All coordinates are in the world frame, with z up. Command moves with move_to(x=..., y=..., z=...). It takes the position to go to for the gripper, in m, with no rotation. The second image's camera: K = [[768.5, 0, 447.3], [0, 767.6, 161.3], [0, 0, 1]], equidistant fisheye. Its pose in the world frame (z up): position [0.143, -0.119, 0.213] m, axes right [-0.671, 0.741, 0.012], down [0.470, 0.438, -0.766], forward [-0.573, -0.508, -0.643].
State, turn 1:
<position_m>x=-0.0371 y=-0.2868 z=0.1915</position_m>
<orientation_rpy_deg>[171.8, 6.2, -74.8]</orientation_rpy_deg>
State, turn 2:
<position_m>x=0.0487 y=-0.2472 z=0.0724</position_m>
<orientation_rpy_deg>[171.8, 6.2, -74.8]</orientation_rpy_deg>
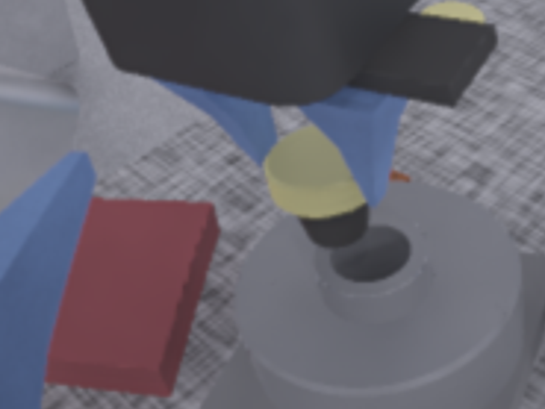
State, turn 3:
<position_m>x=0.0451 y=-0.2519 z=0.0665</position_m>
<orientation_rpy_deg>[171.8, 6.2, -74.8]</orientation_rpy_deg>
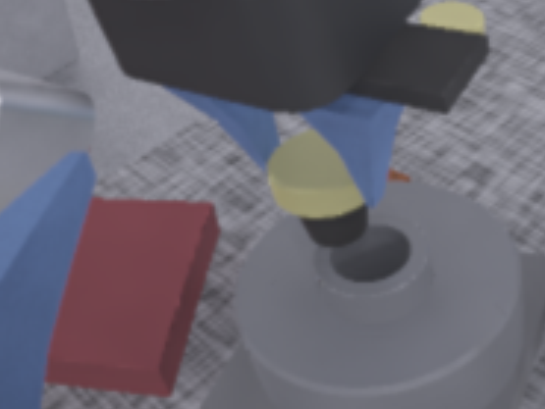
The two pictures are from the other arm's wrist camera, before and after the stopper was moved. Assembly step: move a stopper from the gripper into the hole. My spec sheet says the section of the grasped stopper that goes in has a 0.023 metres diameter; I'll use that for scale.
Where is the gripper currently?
x=0.0451 y=-0.2519 z=0.0665

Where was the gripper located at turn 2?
x=0.0487 y=-0.2472 z=0.0724
